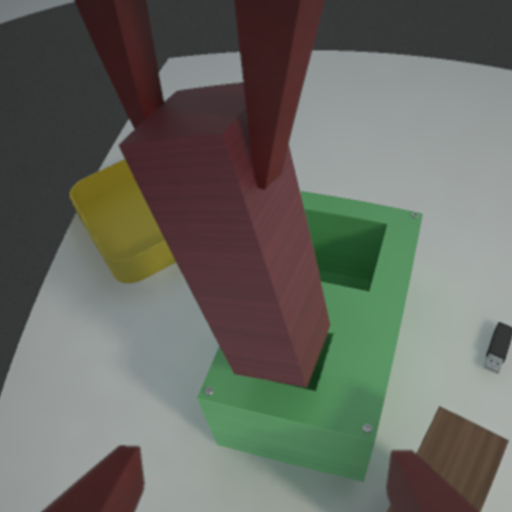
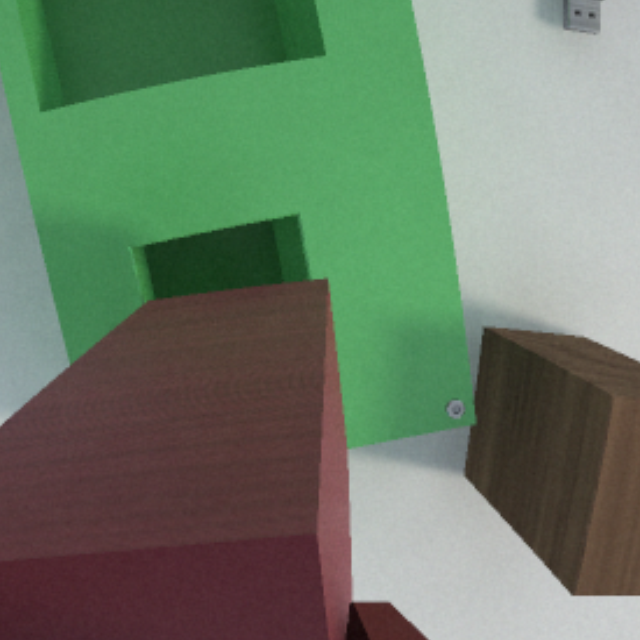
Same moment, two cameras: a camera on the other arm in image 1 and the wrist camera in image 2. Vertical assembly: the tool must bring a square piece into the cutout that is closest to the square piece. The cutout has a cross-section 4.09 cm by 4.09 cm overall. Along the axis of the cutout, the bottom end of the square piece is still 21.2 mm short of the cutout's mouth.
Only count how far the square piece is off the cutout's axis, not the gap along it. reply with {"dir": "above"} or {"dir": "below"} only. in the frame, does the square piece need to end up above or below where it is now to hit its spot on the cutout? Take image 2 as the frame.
{"dir": "above"}
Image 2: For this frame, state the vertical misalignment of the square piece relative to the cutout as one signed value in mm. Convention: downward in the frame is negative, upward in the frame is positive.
-12.0 mm
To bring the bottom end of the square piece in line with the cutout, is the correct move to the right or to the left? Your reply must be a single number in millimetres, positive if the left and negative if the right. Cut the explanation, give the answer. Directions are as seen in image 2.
+2.8
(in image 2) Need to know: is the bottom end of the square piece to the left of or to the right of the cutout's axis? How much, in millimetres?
2.8 mm right
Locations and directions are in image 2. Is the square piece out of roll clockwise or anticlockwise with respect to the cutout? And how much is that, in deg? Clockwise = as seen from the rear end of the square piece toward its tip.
3° clockwise
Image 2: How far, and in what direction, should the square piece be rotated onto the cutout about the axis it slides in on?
3 degrees counterclockwise
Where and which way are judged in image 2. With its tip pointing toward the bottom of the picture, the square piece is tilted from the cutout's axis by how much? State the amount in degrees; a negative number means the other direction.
-2
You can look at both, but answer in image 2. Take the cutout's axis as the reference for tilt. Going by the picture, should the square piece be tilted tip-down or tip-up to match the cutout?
tip-down
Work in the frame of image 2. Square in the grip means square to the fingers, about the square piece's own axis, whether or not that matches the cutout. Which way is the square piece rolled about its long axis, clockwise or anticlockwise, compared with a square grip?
anticlockwise
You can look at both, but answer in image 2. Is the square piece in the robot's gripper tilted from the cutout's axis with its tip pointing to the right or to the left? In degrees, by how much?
10° right
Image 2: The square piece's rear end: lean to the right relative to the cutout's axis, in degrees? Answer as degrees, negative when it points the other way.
-10
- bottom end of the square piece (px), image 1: [282, 349]
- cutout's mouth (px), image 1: [290, 353]
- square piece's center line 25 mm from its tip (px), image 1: [271, 318]
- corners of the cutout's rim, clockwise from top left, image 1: [267, 319], [333, 332], [315, 390], [245, 374]
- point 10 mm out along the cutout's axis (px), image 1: [289, 342]
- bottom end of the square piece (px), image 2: [249, 376]
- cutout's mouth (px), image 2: [231, 311]
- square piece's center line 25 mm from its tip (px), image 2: [238, 406]
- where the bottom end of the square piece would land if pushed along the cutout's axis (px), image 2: [242, 358]
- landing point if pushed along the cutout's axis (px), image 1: [284, 370]
